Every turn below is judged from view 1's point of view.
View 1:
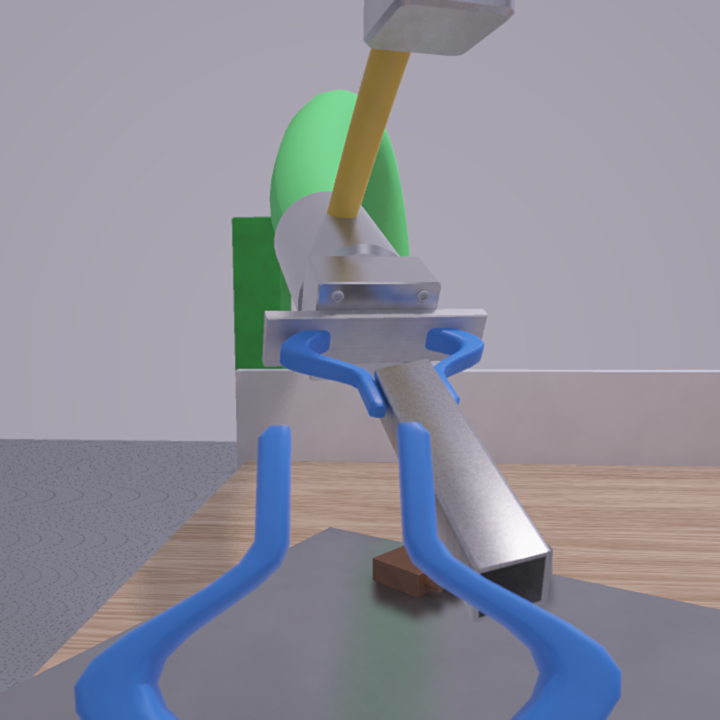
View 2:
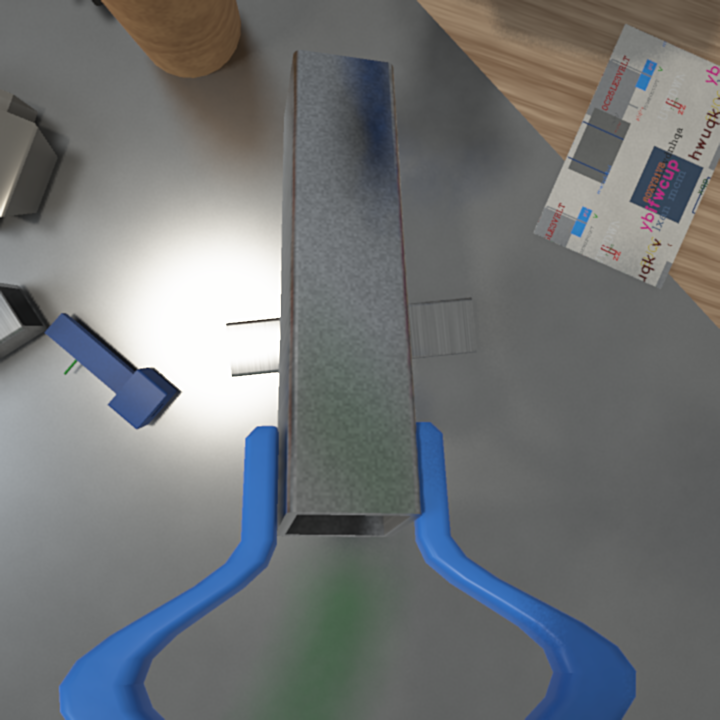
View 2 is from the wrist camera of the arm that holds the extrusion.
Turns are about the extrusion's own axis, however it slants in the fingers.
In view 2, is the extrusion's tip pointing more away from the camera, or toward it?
Away
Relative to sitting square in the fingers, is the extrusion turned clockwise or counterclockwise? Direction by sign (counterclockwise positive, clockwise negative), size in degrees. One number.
+11
